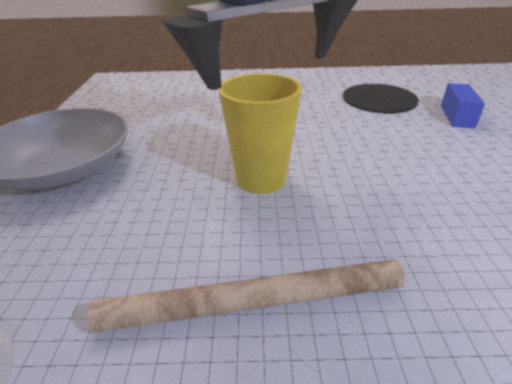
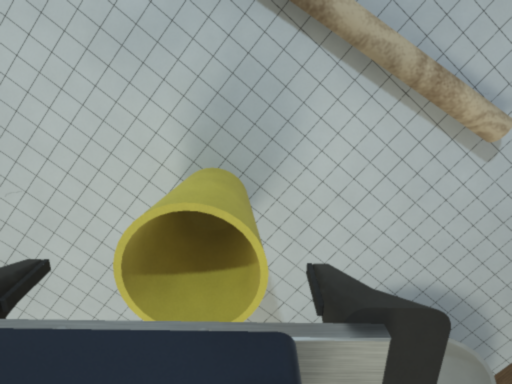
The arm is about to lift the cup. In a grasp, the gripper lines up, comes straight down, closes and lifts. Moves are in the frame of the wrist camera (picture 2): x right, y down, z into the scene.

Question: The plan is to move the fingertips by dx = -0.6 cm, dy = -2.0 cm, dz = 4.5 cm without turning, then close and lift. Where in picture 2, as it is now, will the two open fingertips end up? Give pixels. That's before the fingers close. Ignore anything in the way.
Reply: (91, 207) and (282, 210)

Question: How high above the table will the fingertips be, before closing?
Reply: 5.8 cm

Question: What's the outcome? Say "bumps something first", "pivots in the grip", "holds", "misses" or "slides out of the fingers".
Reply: holds
